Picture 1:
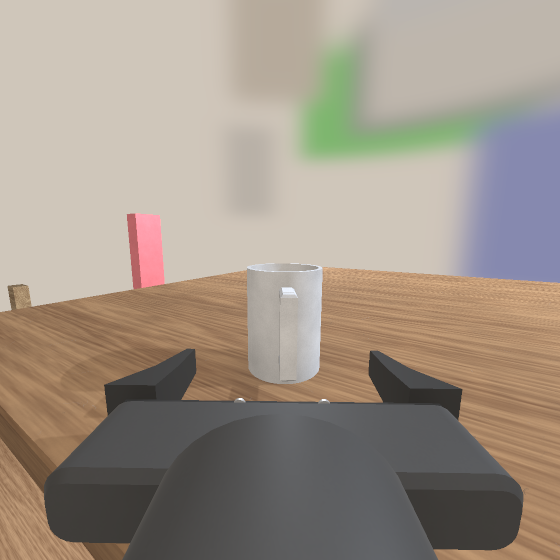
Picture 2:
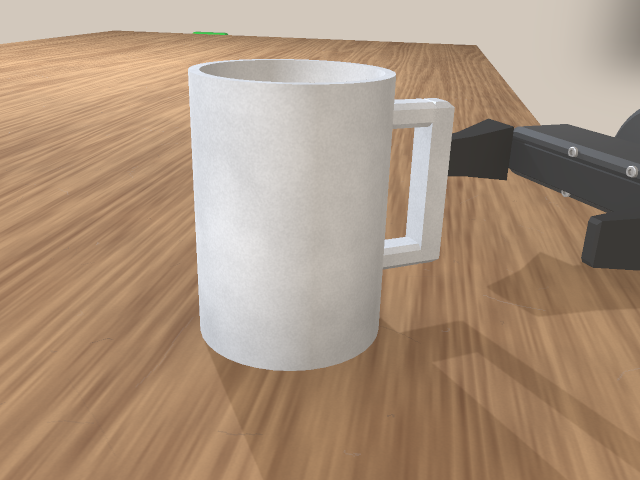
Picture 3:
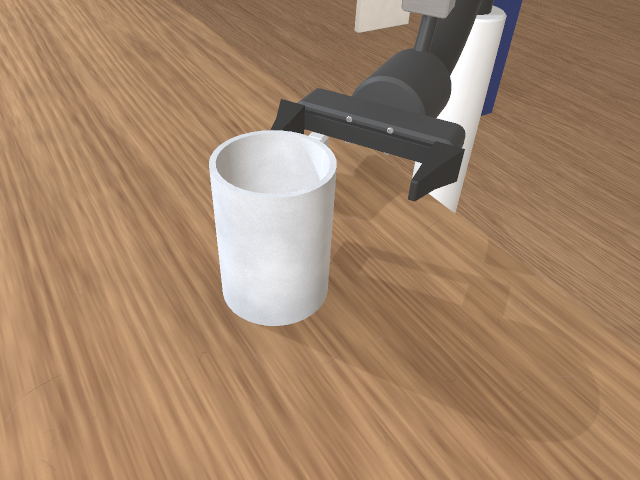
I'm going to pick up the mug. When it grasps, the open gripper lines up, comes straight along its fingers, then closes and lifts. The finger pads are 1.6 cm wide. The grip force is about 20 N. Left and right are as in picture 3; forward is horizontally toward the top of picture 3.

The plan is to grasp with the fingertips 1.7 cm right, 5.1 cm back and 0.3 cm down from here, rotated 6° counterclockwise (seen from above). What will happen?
It's held firmly, and lifts cleanly.
